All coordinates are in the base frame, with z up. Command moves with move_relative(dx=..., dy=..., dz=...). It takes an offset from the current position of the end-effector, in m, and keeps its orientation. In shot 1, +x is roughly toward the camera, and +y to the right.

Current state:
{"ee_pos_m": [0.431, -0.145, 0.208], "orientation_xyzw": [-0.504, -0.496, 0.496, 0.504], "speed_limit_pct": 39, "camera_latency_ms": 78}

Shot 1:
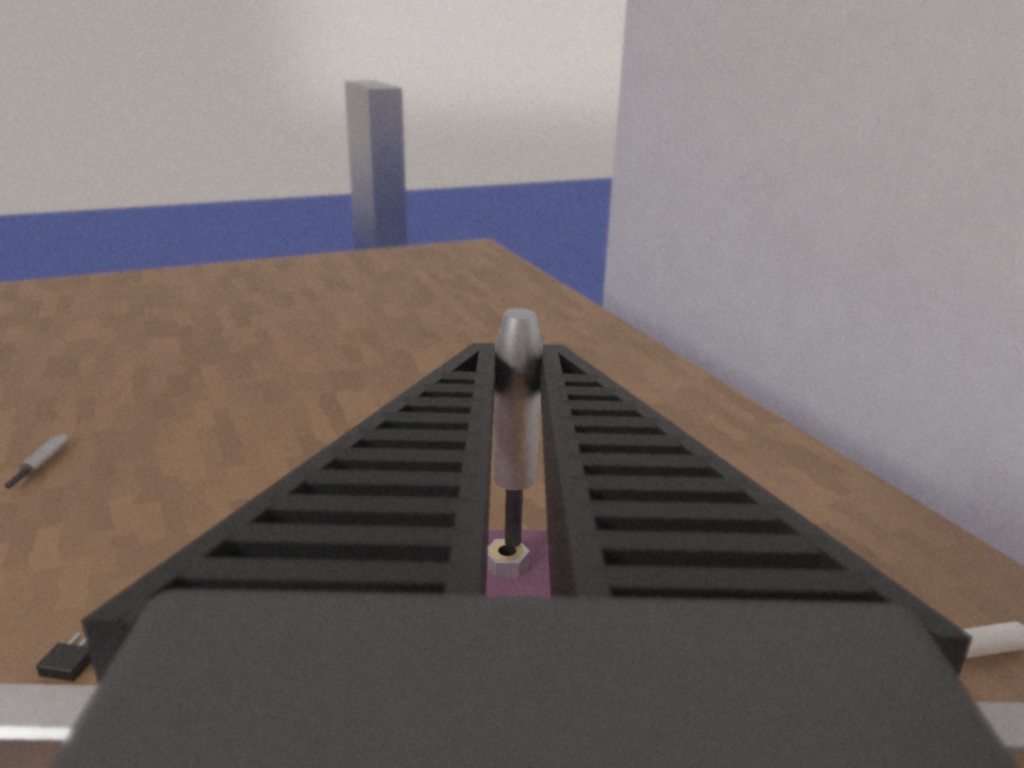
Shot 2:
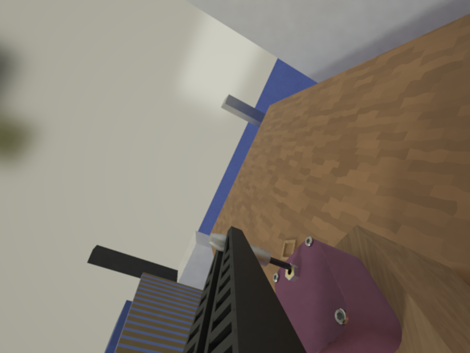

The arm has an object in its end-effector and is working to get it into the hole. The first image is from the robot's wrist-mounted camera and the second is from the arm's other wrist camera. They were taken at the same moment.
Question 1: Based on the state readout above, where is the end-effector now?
[0.431, -0.145, 0.208]
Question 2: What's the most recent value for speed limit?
39%
